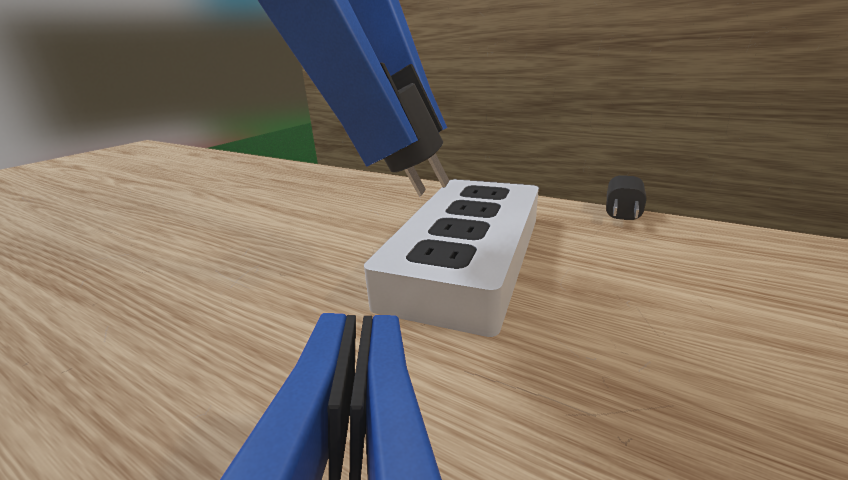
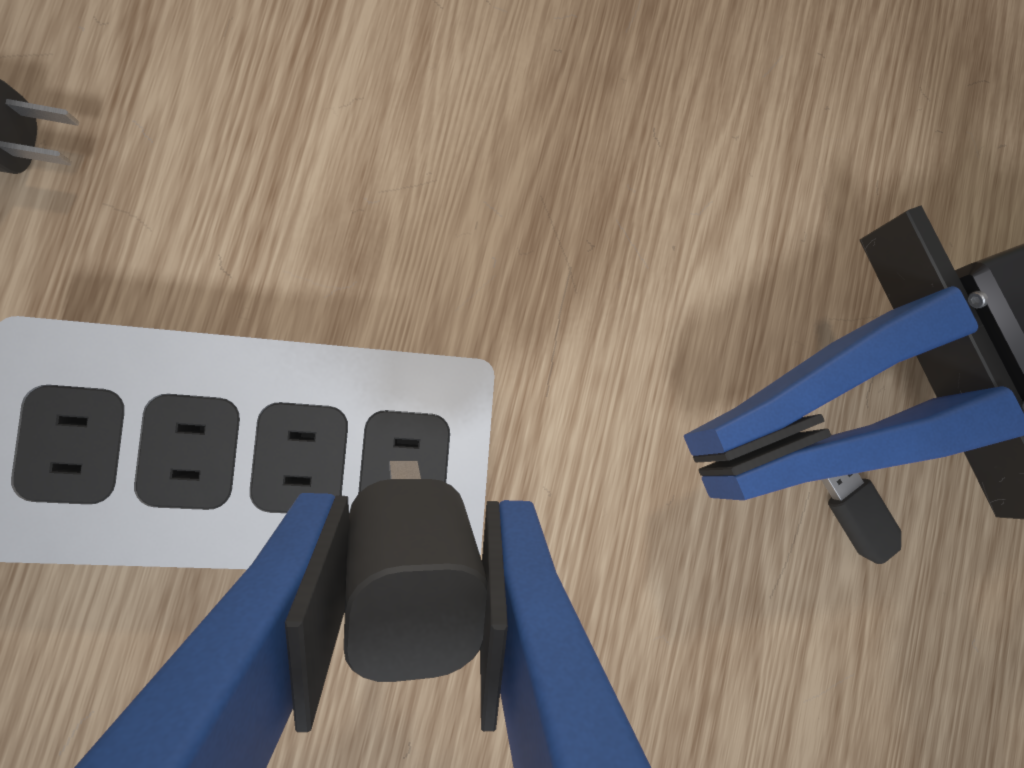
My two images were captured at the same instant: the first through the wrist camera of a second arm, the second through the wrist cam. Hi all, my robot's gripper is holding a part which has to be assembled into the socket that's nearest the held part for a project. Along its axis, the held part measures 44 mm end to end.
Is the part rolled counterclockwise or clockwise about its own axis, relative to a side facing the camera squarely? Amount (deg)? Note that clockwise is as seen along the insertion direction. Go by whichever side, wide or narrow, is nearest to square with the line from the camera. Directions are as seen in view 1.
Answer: 28 deg clockwise
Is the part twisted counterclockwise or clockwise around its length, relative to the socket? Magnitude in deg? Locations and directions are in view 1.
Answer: 1 deg counterclockwise
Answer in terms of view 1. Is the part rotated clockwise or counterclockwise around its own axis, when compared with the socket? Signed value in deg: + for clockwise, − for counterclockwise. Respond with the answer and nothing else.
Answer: -1
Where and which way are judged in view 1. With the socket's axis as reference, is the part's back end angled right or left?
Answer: left
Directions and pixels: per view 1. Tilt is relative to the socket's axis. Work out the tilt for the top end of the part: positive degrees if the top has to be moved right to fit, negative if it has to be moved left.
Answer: +25°
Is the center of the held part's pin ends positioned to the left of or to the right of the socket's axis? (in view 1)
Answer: left
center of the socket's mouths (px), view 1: [441, 252]
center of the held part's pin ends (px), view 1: [434, 189]
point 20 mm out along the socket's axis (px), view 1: [440, 215]
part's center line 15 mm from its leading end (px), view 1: [419, 160]
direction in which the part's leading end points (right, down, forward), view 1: [0.46, 0.81, 0.37]
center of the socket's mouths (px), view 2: [404, 464]
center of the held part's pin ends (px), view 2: [401, 486]
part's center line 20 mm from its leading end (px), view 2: [407, 538]
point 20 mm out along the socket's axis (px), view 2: [402, 471]
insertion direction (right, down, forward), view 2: [-0.16, 0.06, 0.98]
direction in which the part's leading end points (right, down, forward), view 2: [-0.25, -0.35, 0.90]
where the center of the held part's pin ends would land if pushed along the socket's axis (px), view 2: [405, 473]
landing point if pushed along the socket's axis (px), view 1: [436, 252]
